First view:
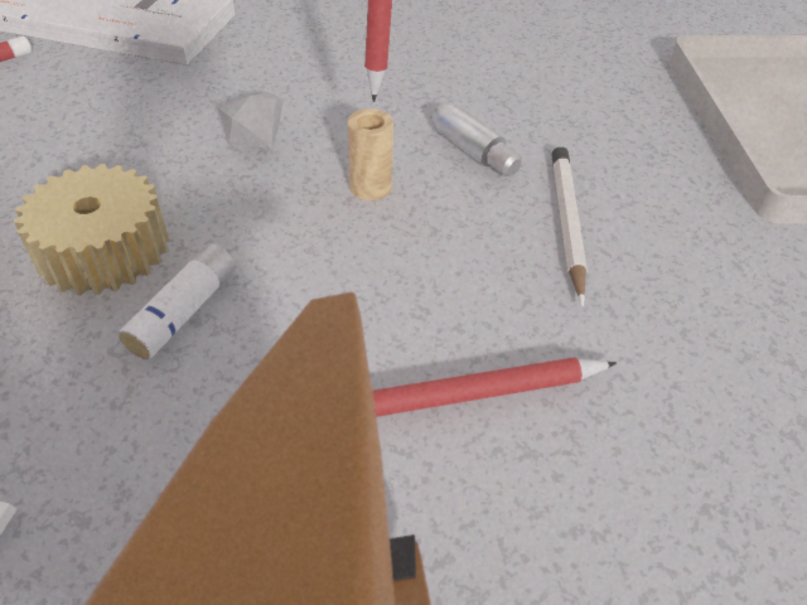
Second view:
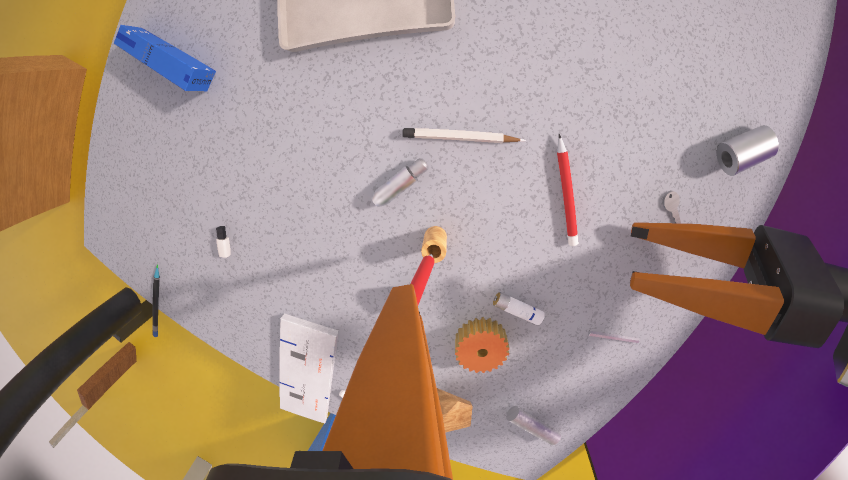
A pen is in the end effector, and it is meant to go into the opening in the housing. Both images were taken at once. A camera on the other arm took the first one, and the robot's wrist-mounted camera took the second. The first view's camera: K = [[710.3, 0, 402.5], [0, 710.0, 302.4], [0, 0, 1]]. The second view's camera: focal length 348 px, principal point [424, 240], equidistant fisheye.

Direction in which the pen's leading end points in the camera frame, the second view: [0.16, -0.29, 0.94]
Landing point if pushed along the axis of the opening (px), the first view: [373, 119]
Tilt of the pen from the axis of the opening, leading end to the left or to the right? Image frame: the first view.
Left
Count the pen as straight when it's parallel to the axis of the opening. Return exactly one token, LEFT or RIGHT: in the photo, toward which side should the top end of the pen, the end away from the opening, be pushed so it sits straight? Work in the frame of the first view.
LEFT
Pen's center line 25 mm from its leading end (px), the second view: [426, 266]
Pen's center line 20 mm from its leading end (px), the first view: [376, 54]
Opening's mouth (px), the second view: [433, 251]
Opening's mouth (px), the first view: [370, 121]
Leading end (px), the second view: [431, 254]
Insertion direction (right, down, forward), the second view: [0.07, -0.34, 0.94]
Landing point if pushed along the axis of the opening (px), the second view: [431, 250]
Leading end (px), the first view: [373, 101]
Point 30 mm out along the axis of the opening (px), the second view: [431, 268]
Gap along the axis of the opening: 0.0084 m
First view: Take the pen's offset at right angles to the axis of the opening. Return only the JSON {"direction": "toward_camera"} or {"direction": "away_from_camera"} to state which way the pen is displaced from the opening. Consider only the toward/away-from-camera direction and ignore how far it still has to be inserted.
{"direction": "away_from_camera"}
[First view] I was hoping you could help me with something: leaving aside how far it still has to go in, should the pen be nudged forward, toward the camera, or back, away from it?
forward
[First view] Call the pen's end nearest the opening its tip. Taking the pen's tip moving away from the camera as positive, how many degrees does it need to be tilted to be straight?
5°
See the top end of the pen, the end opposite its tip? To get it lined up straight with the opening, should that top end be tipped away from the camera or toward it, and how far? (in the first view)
Toward the camera, 5 degrees.
